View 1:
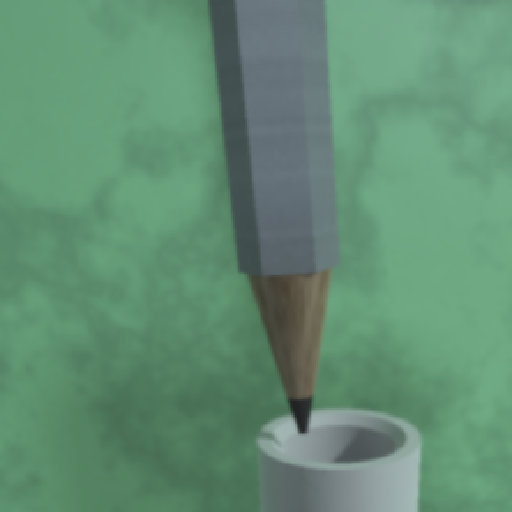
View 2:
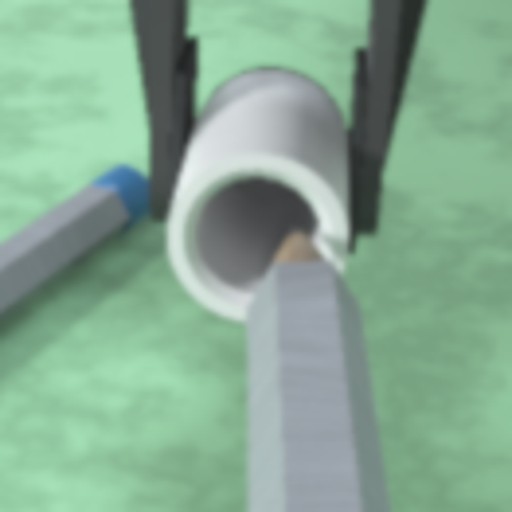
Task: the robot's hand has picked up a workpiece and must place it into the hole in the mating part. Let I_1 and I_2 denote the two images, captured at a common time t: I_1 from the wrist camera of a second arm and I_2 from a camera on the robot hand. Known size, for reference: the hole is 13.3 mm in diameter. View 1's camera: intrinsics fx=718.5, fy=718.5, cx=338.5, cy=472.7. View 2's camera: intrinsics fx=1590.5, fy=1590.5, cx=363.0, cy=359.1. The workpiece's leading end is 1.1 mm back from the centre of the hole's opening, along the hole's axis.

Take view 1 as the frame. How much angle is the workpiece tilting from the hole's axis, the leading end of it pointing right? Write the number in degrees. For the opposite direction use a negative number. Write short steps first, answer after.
Leading end at (303, 432)
30 mm back along its center line: (278, 140)
If it were straight, that would be at (296, 139)
The difference has a component of 18.5 px left
At about 10.44 px/mm, that's 18.5 / 10.44 = 1.8 mm
Its rear end leans asin(1.8 / 30) = 3° that way, so its leading end points right
Answer: +3
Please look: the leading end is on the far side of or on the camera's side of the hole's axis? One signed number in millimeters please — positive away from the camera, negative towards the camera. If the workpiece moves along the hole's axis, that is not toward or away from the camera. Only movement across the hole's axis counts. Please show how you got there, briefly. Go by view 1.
View 1: leading end at (303, 432), hole at (338, 436)
View 2: leading end at (297, 230), hole at (258, 240)
Let g be the gap along the axis, d the offset away from view 1's camera, and s the offset to the right in view 1
s ≈ -4.1 mm
In view 1 it looks 0.4 mm out along the axis: 0.93 g + 0.37 d + 0.01 s = 0.4
In view 2 it looks -1.6 mm out along the axis: 0.37 g + 0.92 d + 0.1 s = -1.6
Solving: g = 1.2 mm, d = -1.8 mm
Answer: -1.8
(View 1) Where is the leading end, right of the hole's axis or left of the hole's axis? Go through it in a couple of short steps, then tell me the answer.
Leading end at (303, 432), hole at (338, 436)
Gap along the axis ≈ 1.1 mm
Pushed straight in, it lands at (303, 442)
Its miss has a component of 35.7 px left
Scale that way ≈ 8.73 px/mm
Offset = 35.7 / 8.73 = 4.1 mm
Answer: Left
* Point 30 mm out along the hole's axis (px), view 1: (338, 152)
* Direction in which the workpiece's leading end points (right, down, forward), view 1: [0.06, 0.92, 0.39]
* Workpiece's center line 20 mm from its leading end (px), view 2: (304, 315)
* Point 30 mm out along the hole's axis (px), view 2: (241, 366)
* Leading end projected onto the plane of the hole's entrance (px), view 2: (297, 226)
